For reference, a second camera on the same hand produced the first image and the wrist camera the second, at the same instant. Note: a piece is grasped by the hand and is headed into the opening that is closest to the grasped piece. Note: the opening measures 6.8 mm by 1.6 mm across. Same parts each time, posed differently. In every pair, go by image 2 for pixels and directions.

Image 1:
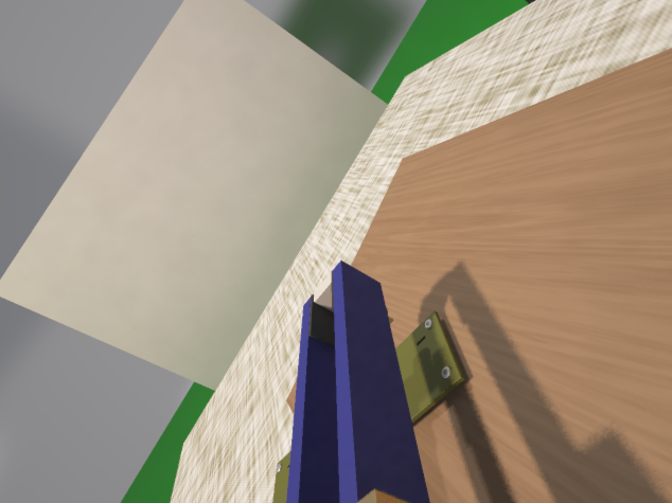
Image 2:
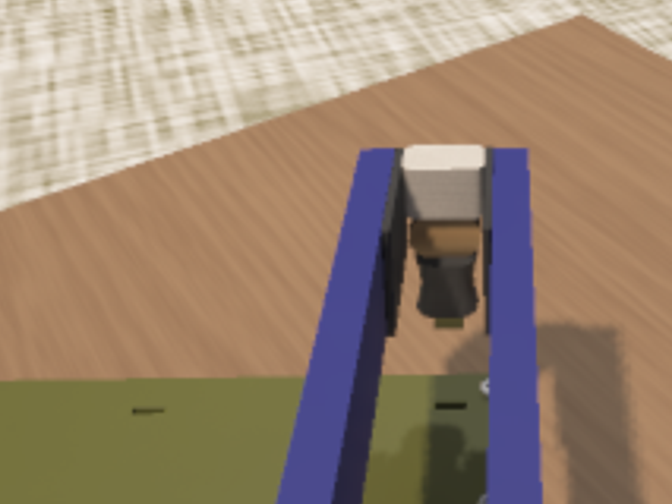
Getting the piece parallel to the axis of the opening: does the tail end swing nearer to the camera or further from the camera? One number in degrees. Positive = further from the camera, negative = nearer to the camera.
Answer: 0

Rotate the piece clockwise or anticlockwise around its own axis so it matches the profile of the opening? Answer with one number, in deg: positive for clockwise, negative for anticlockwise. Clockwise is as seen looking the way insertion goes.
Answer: 0

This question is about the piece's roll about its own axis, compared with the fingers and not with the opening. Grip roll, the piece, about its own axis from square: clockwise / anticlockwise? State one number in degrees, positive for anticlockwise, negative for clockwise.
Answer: 0

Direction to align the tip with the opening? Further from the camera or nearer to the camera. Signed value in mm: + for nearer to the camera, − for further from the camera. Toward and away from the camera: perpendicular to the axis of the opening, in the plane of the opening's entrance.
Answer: 0.0

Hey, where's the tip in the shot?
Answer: [448, 327]

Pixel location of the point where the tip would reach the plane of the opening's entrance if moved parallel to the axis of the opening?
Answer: [450, 405]

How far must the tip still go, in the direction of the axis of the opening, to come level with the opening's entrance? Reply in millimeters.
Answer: 20.5 mm

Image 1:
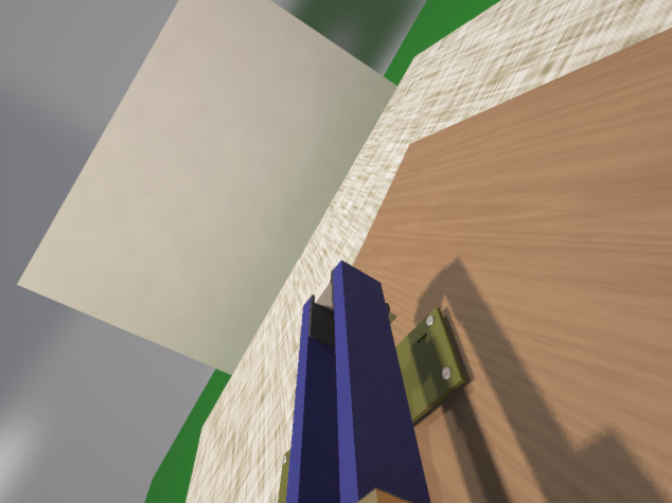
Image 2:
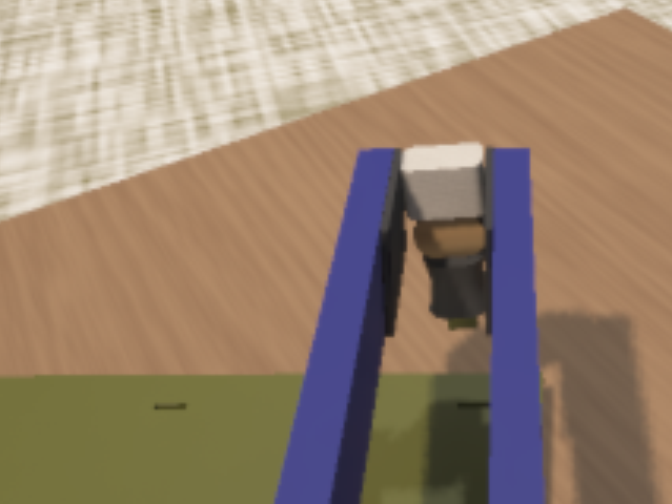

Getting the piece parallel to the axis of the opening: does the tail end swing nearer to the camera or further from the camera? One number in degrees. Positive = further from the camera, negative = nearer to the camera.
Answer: 0

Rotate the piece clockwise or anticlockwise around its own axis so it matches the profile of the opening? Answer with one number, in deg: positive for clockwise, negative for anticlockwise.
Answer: +1

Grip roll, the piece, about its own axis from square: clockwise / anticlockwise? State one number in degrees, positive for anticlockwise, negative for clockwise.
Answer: -2

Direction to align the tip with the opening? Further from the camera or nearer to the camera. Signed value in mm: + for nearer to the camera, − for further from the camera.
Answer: +4.7

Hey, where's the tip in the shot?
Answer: [463, 327]

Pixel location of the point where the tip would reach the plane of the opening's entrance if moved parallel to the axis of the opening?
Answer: [468, 388]

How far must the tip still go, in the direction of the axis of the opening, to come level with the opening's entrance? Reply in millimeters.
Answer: 15.7 mm
